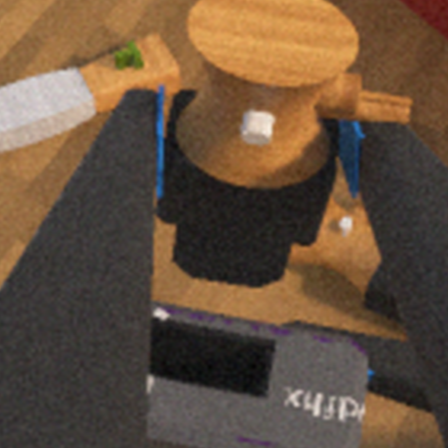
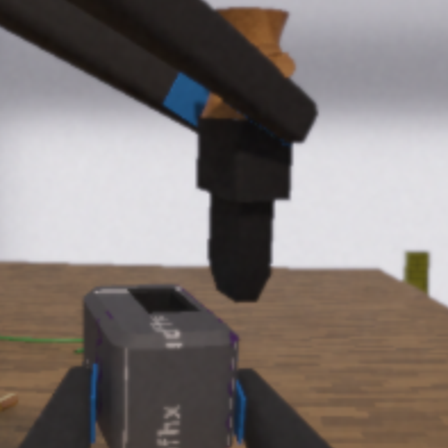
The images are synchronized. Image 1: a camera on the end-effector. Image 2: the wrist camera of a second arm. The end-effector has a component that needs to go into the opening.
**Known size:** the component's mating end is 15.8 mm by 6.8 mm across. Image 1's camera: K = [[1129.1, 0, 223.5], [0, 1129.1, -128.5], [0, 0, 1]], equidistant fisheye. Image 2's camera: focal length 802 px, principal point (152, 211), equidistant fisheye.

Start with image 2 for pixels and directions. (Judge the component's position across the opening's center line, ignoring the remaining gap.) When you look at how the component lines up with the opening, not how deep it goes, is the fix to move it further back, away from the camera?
No
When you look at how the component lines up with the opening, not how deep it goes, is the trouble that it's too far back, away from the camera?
Yes
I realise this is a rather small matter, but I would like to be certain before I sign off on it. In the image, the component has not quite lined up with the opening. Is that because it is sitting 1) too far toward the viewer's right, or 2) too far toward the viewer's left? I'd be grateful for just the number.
1
